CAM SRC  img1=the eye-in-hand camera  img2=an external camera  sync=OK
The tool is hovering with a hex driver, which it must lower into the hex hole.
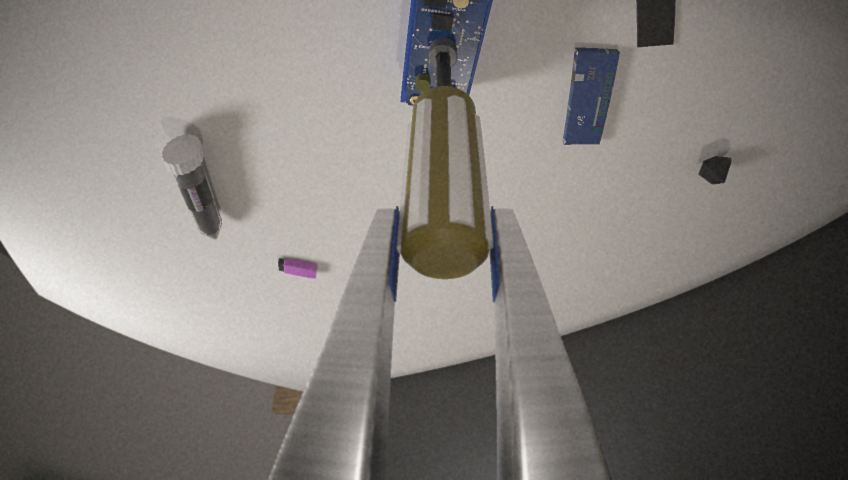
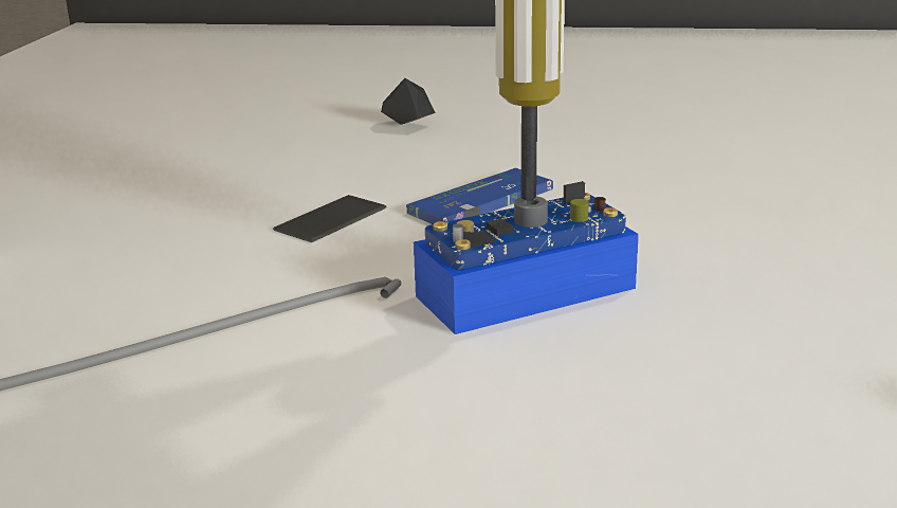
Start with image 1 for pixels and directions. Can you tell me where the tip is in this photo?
[443, 57]
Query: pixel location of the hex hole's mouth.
[443, 57]
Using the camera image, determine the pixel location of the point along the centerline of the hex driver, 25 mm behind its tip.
[443, 86]
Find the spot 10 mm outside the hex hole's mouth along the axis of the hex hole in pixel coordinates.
[443, 68]
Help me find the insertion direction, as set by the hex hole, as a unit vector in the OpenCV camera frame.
[0.03, -0.84, 0.55]
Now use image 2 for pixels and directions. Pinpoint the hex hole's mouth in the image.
[530, 201]
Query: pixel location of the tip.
[528, 198]
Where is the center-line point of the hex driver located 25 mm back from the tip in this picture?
[529, 137]
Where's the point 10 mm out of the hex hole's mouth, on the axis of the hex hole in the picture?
[531, 177]
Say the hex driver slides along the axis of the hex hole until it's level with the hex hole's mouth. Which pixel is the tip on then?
[528, 201]
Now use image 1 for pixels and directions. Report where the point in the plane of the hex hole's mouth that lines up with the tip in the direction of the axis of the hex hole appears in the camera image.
[443, 55]
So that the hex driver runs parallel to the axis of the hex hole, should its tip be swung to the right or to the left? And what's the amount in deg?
0°
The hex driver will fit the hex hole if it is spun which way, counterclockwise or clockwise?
clockwise
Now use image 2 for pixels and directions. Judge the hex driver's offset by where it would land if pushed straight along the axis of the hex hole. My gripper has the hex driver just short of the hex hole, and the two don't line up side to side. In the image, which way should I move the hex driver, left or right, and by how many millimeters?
Right, 0.9 mm
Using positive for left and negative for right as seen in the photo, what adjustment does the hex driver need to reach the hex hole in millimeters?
-0.9 mm
